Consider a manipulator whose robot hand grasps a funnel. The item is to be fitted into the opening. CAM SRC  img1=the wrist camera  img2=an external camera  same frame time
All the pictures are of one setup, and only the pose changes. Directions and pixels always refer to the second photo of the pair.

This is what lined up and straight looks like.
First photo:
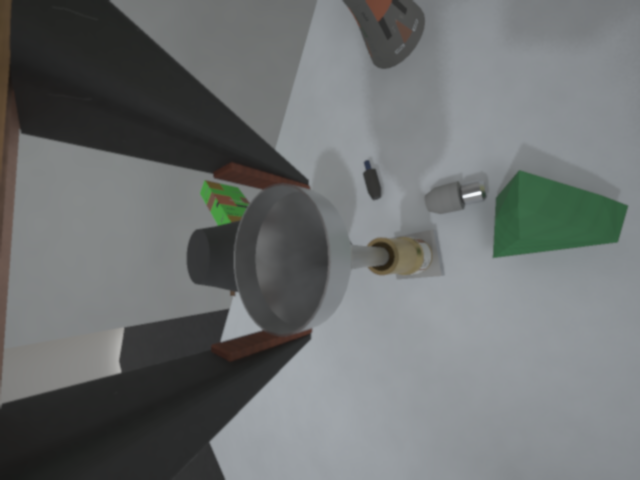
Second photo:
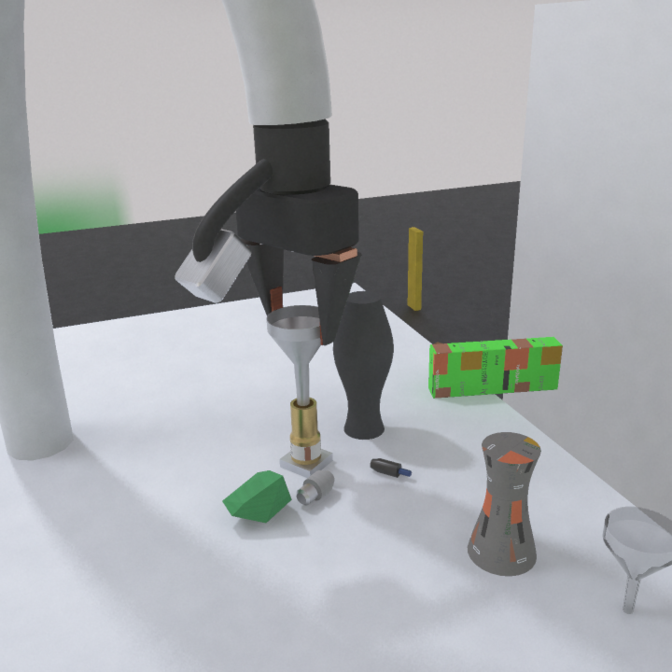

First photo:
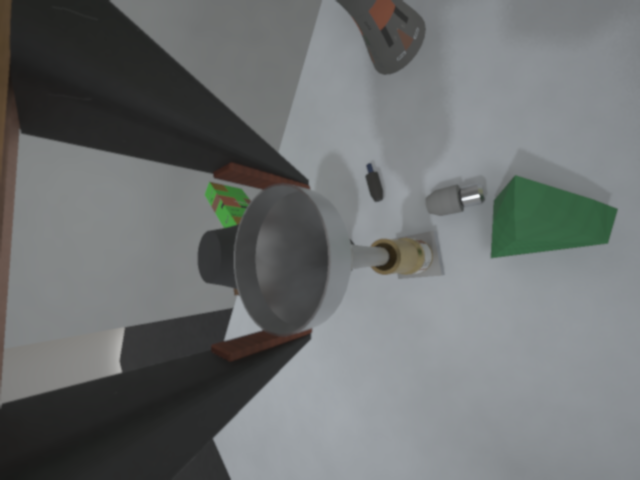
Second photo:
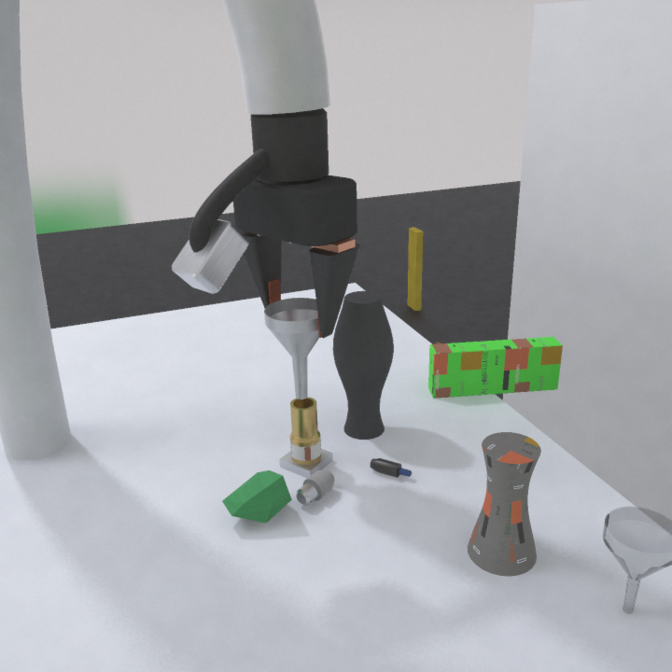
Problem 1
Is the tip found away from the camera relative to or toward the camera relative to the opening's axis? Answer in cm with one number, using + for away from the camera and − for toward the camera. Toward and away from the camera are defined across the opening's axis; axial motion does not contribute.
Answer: -0.15
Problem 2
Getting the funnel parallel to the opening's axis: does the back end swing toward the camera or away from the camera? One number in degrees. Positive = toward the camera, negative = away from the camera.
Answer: 0

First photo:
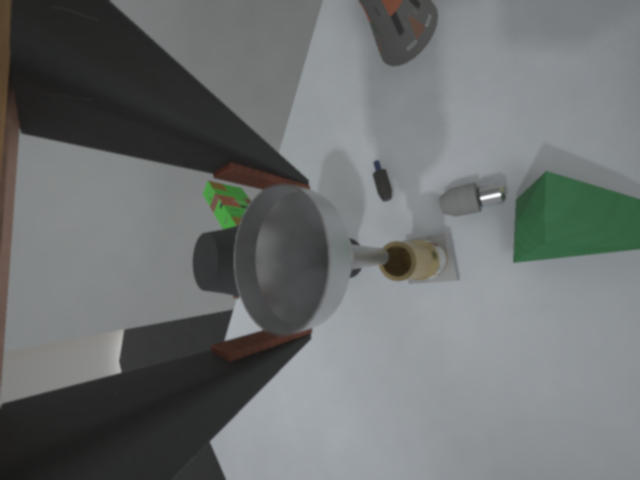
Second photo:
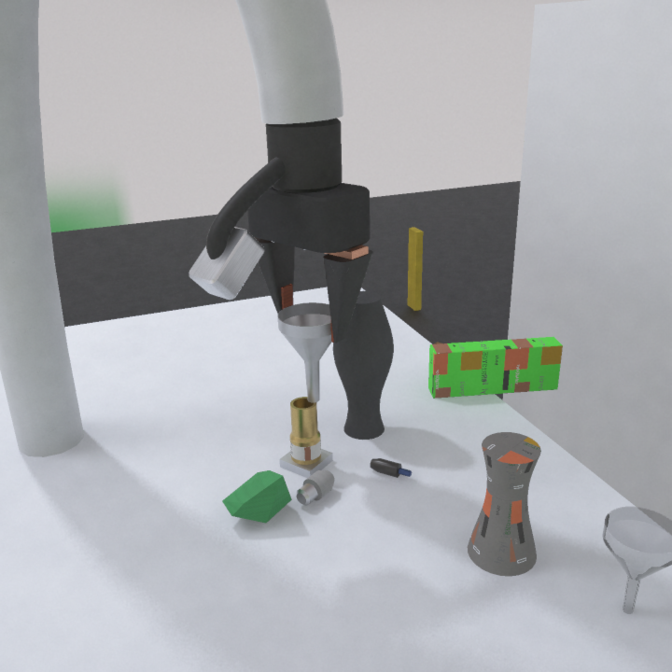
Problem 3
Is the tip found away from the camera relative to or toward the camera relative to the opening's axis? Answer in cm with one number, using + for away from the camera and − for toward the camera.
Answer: +0.46
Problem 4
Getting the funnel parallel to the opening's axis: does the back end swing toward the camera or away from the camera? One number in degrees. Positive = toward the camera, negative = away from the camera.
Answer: 0

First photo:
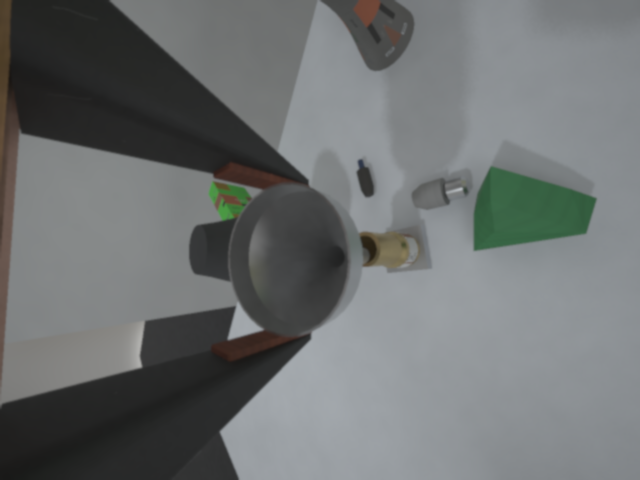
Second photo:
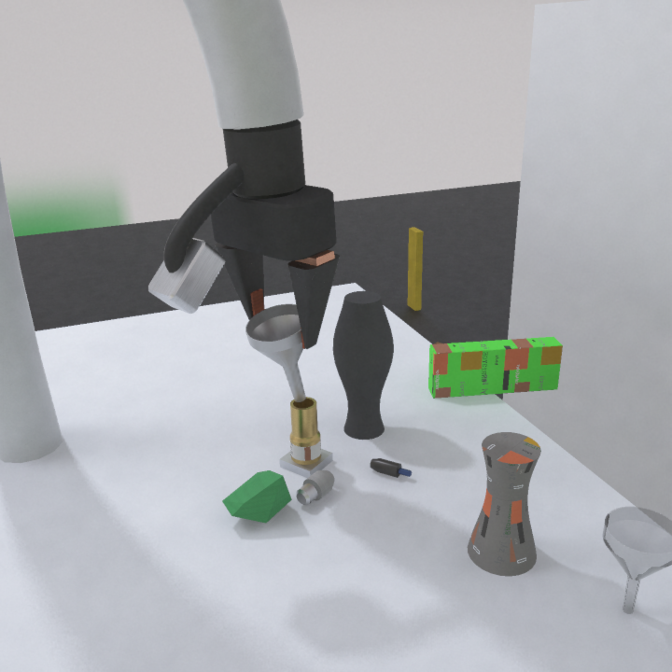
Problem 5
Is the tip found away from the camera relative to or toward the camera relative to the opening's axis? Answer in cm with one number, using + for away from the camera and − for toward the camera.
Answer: +0.31
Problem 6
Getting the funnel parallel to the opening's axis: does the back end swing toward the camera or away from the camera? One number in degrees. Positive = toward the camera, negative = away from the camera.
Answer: -10

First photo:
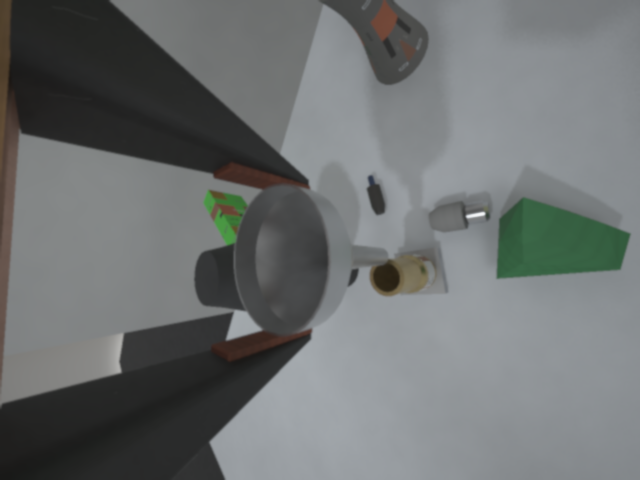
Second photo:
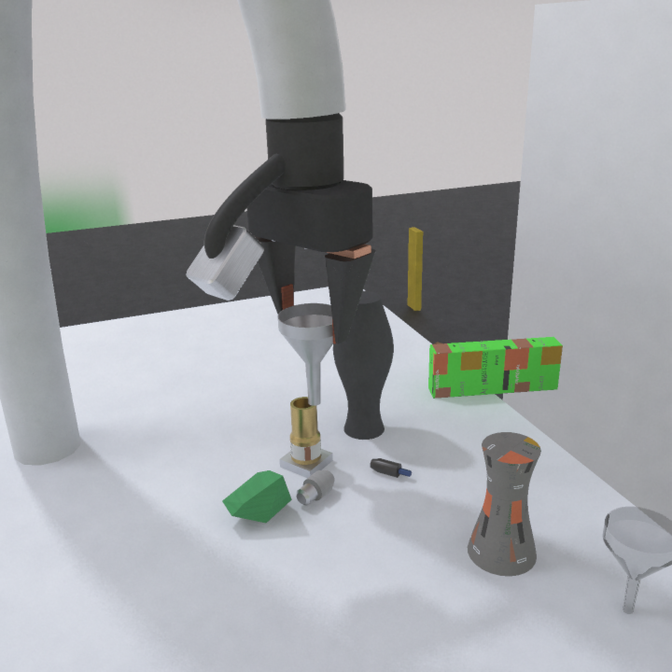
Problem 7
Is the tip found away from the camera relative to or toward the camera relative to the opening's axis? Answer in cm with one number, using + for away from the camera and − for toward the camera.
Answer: -0.85
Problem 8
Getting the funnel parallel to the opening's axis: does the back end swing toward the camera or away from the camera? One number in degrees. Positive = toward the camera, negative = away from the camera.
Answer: 0
